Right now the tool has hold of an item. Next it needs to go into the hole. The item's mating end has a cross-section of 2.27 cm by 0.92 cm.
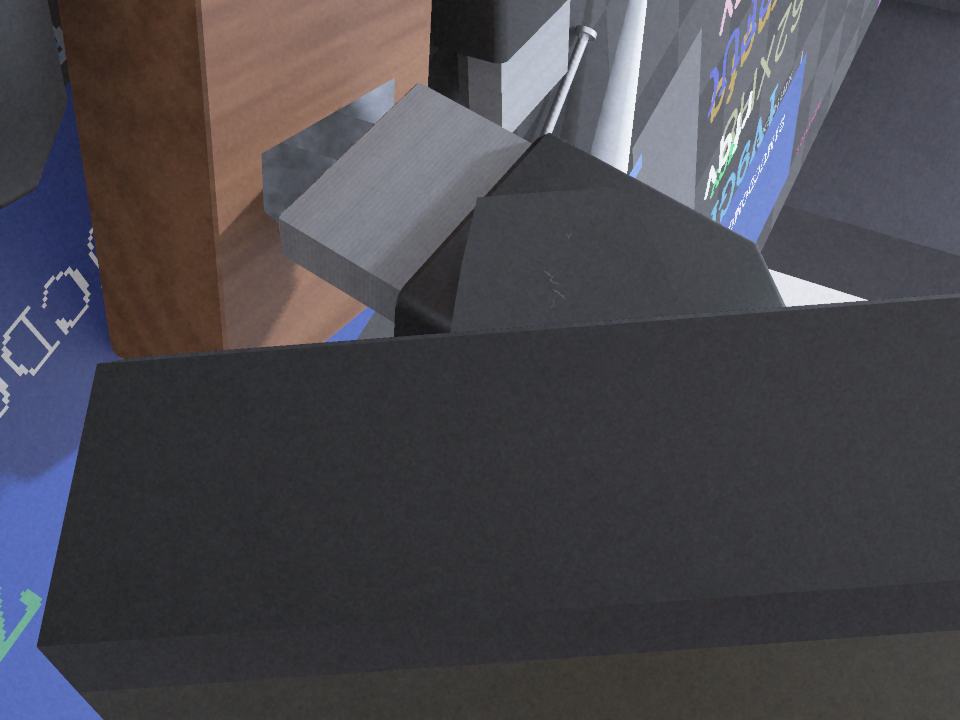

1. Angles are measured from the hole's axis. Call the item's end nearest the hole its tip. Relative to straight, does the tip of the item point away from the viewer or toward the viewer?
toward

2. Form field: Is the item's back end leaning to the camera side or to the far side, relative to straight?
The back end leans 5° to the far side.

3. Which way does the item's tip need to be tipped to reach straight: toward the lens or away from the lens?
Away from the lens, by 5°.

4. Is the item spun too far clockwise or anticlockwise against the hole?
anticlockwise

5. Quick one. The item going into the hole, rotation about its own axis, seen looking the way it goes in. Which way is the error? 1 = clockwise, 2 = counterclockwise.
2

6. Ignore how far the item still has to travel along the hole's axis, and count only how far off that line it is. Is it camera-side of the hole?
Yes.

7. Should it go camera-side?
No.

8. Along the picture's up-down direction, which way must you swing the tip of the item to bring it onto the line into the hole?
Downward

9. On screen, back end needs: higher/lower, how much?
Higher, 11°

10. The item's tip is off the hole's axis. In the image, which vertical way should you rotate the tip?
Down

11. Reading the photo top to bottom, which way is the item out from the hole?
Toward the bottom

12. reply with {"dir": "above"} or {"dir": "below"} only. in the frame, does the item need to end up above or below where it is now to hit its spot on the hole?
{"dir": "above"}

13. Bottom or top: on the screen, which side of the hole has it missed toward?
bottom
